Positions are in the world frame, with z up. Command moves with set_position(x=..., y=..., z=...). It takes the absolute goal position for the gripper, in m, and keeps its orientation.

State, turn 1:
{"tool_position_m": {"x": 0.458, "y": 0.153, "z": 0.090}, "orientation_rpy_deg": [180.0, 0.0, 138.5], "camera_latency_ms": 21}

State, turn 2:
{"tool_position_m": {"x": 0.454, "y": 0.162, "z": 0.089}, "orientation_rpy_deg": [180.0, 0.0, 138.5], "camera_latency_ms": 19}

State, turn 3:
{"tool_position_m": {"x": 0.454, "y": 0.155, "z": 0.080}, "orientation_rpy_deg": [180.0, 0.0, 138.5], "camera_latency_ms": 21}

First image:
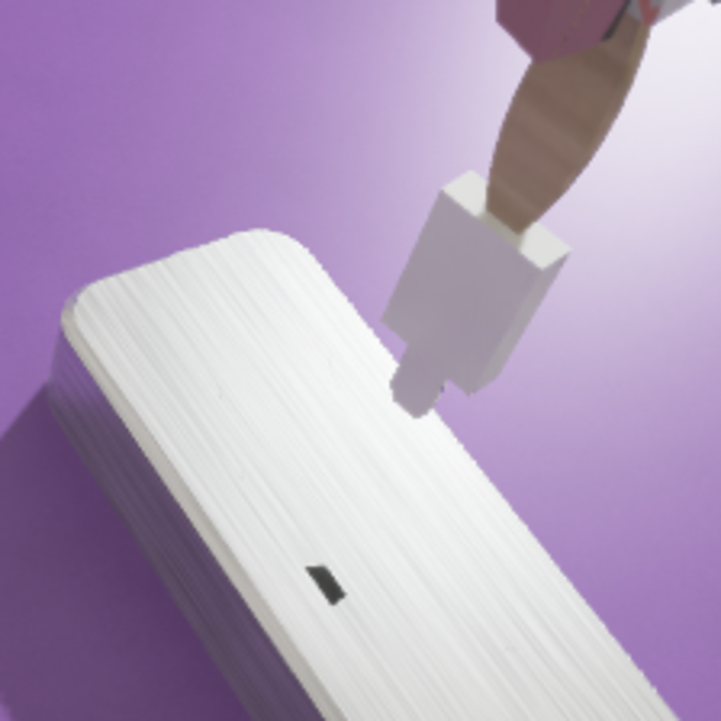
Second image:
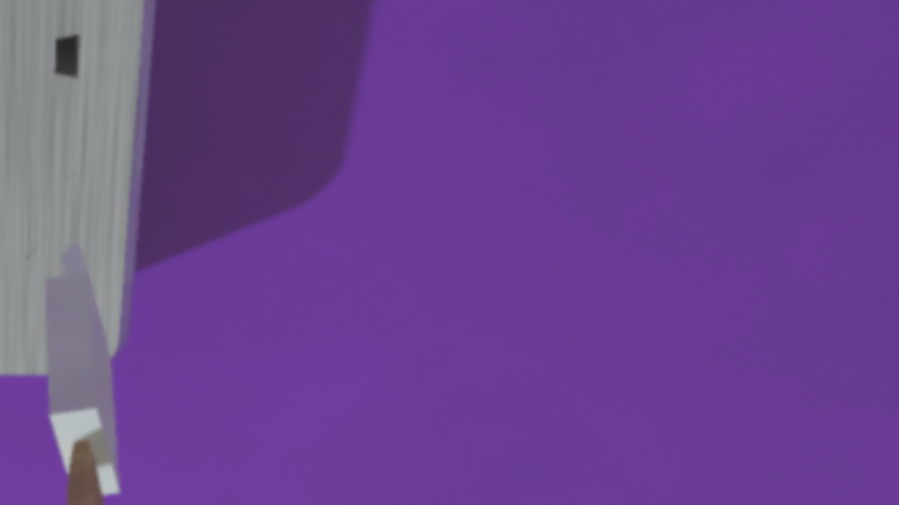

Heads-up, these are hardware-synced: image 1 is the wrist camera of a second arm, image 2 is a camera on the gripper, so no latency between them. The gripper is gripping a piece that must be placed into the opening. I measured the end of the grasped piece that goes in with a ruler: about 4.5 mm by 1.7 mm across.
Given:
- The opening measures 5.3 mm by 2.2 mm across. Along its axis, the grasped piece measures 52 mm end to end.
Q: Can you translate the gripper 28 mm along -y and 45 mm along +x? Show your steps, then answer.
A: Now at {"x": 0.454, "y": 0.155, "z": 0.080}
Move by {"x": 0.045, "y": -0.028, "z": 0.000}
x: 0.454 + 0.045 = 0.499
y: 0.155 - 0.028 = 0.127
z: 0.080 + 0.000 = 0.080
So: set_position(x=0.499, y=0.127, z=0.080)

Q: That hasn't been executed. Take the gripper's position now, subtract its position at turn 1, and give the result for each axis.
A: {"x": -0.004, "y": 0.002, "z": -0.010}

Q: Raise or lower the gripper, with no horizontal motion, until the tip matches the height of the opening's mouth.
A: set_position(x=0.454, y=0.155, z=0.054)
